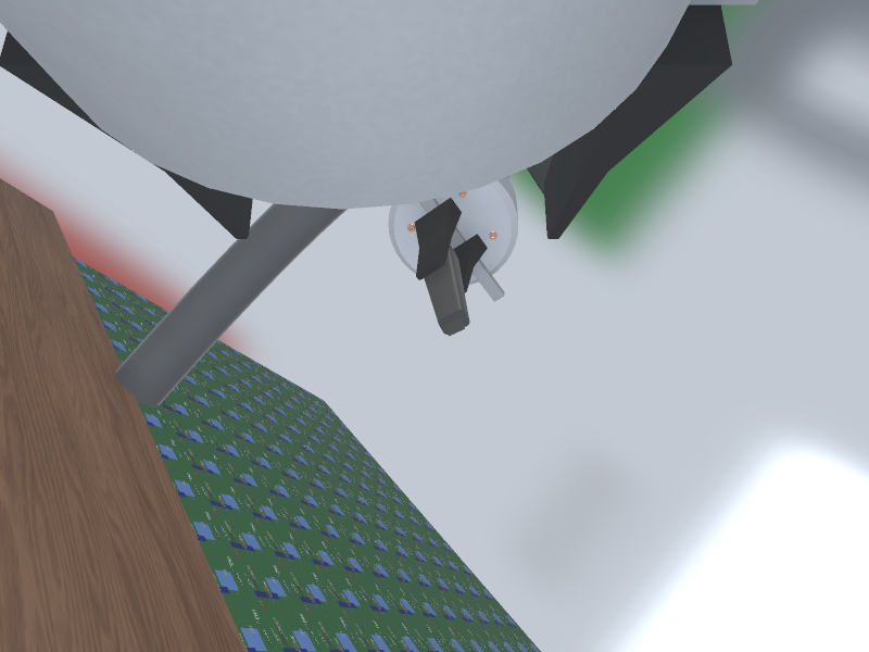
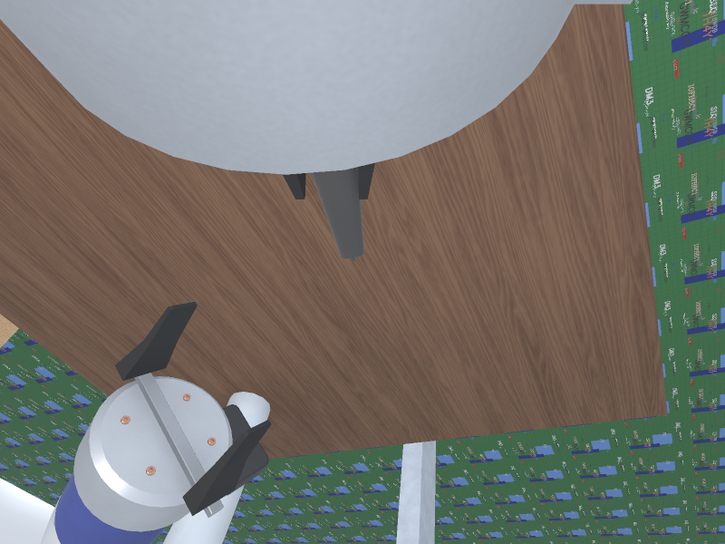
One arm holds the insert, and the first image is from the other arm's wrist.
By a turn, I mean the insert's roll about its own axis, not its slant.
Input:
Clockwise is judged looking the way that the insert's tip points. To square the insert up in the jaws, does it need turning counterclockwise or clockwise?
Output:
Clockwise

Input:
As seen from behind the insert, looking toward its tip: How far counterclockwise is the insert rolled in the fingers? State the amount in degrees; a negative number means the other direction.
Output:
+10

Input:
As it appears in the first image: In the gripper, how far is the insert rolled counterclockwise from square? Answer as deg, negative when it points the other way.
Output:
-10
